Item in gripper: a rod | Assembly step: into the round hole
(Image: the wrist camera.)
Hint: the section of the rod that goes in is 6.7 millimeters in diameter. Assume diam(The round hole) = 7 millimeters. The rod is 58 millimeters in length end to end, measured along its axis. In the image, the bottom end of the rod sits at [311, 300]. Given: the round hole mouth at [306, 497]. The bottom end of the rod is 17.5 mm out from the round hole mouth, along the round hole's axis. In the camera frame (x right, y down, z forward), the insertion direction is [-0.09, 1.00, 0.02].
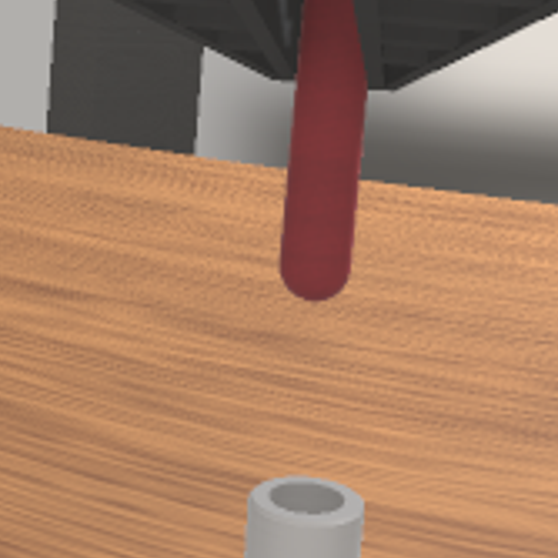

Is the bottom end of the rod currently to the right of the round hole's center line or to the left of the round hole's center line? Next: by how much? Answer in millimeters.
Left, 1.0 mm

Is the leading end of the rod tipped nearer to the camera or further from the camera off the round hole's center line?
Nearer

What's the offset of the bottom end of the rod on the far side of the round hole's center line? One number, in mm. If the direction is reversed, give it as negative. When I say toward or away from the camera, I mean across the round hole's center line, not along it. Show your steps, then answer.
Leading end at [311, 300], round hole at [306, 497]
Gap along the axis ≈ 17.5 mm
Pushed straight in, it lands at [298, 473]
Its miss has a component of 23.8 px further from the camera
Scale that way ≈ 4.21 px/mm
Offset = 23.8 / 4.21 = 5.7 mm
Final answer: 5.7
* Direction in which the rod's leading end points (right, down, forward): [-0.09, 0.99, -0.08]
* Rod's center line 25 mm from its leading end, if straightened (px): [335, 31]
